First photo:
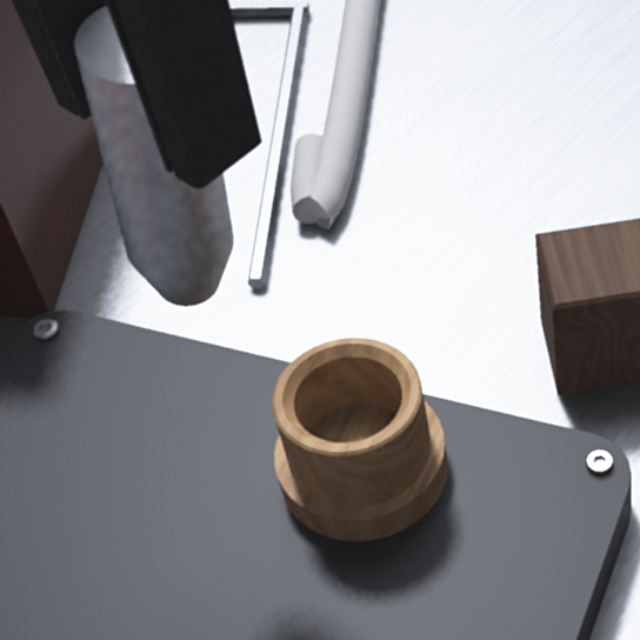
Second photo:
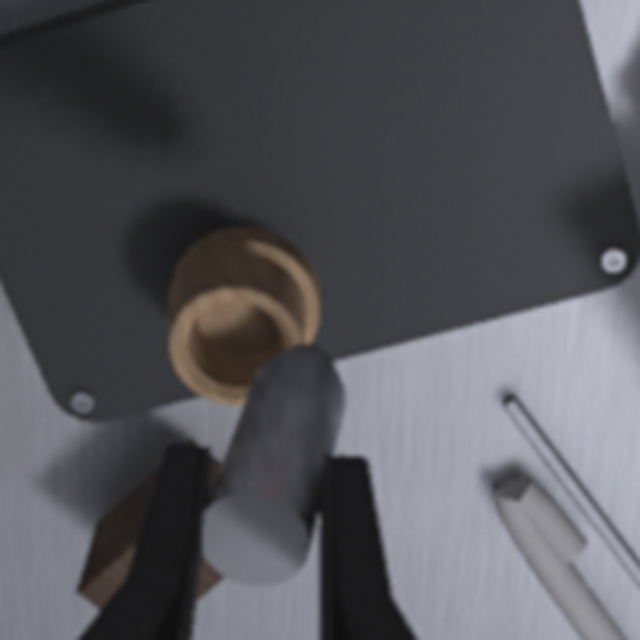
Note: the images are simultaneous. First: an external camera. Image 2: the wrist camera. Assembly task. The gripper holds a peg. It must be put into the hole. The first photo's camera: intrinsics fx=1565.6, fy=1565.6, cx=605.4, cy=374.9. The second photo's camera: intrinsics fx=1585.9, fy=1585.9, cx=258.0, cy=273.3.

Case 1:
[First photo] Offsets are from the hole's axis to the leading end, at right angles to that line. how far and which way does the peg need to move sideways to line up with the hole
16.3 mm right

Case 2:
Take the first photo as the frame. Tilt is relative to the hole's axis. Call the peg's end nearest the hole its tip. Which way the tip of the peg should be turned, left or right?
It should be turned to the right.

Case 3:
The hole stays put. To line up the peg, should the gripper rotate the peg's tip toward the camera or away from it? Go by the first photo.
Rotate the tip 4° toward the camera.
